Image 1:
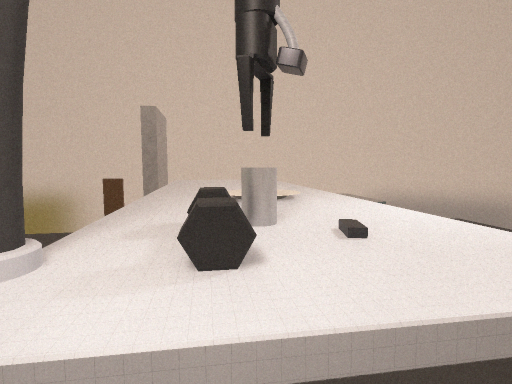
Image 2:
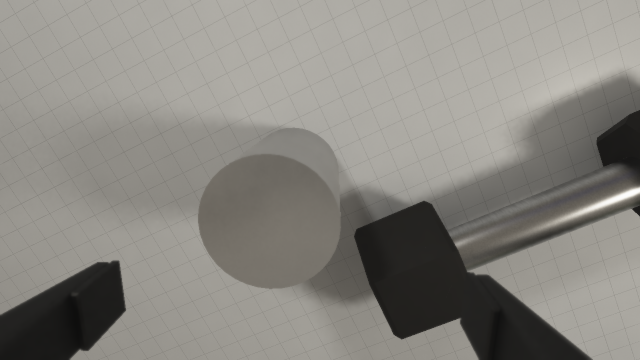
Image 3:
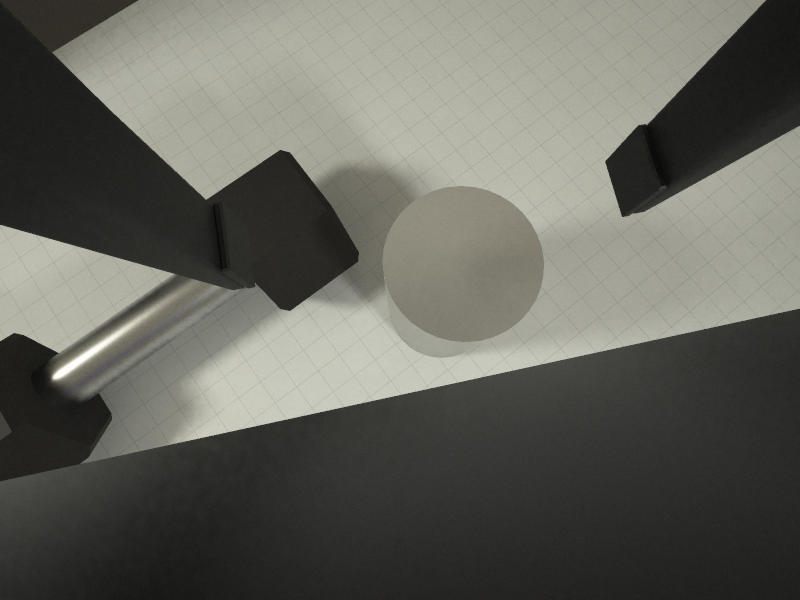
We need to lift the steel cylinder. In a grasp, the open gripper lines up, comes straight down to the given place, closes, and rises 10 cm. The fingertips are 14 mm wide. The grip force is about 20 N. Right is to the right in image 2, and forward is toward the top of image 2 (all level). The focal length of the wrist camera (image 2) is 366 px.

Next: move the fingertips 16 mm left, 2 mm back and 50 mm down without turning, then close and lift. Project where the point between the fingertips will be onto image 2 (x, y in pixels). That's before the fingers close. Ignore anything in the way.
[263, 223]

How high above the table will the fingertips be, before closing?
86 mm

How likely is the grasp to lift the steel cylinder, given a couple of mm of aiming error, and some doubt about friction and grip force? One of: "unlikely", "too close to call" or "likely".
too close to call

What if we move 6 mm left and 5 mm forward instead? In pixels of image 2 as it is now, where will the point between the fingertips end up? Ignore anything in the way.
[267, 272]

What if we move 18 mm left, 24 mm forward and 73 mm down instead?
[268, 146]

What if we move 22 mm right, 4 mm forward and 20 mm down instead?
[372, 245]

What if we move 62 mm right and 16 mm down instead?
[516, 265]

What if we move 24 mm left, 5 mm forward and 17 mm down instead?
[215, 242]

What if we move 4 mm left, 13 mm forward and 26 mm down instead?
[286, 206]

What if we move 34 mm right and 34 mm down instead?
[404, 238]
